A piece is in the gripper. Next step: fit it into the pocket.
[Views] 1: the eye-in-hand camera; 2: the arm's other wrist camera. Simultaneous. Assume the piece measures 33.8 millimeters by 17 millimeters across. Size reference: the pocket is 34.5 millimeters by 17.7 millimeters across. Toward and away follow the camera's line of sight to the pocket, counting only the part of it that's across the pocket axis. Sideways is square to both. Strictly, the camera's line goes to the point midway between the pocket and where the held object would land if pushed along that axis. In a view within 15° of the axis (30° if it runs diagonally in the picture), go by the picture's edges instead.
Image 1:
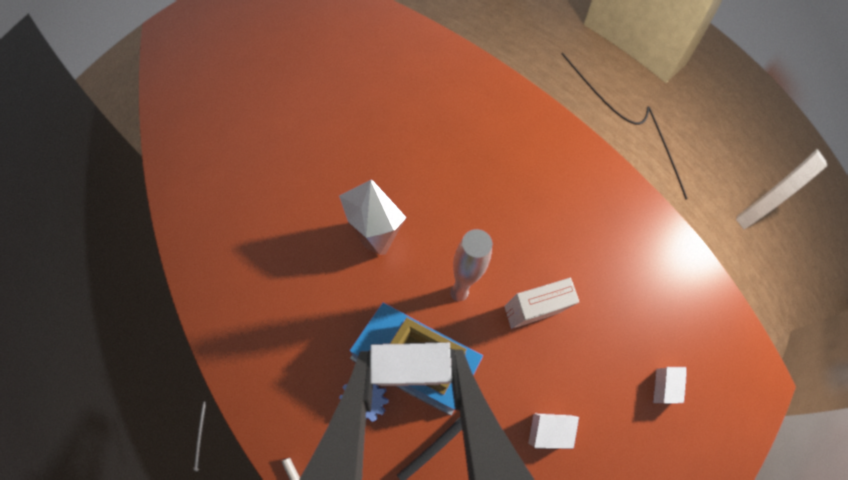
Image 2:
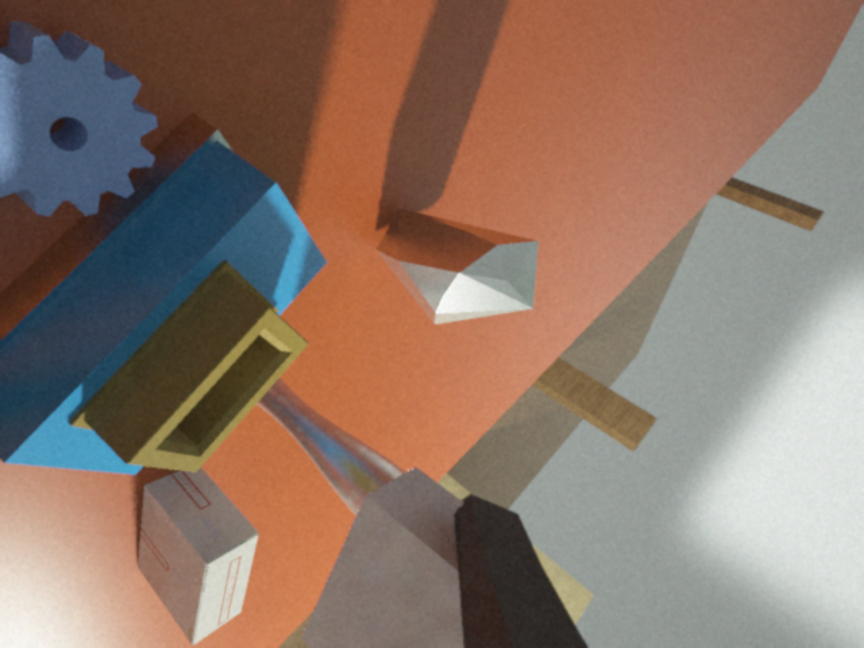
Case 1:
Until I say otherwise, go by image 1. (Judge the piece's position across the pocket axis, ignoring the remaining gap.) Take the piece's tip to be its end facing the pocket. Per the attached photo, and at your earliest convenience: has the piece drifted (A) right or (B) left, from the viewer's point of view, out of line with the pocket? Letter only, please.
B

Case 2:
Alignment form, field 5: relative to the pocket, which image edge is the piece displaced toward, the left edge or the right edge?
Left edge

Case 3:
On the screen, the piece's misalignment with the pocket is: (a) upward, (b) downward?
(b) downward

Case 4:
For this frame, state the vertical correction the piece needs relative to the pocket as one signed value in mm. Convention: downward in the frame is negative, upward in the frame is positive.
+22.9 mm

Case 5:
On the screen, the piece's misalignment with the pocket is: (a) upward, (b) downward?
(b) downward

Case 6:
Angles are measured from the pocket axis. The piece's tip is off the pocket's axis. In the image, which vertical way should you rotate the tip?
Down

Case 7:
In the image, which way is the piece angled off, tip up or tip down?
Tip up

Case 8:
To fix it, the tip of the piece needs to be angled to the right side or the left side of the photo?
It needs to be angled to the left side.

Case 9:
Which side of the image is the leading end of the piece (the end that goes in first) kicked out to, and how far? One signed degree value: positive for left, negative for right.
-7°

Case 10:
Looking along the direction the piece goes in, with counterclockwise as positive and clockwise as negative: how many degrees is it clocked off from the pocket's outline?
31°

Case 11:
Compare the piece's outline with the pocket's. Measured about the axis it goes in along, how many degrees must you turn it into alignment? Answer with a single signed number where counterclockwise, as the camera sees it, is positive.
-31 degrees

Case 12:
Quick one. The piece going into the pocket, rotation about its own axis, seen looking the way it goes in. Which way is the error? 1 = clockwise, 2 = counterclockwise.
2
